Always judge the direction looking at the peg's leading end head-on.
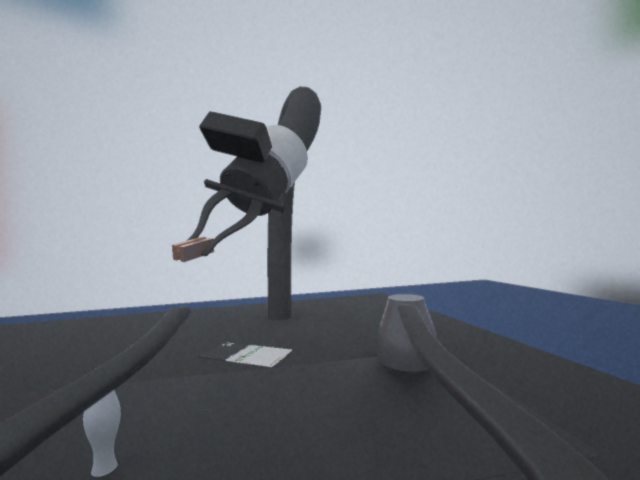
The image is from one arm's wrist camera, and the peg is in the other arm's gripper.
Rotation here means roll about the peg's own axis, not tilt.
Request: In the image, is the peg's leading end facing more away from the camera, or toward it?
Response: Toward
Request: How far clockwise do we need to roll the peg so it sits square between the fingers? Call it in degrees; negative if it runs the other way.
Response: 12.9
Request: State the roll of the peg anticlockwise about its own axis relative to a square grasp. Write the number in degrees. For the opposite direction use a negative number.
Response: 12.9
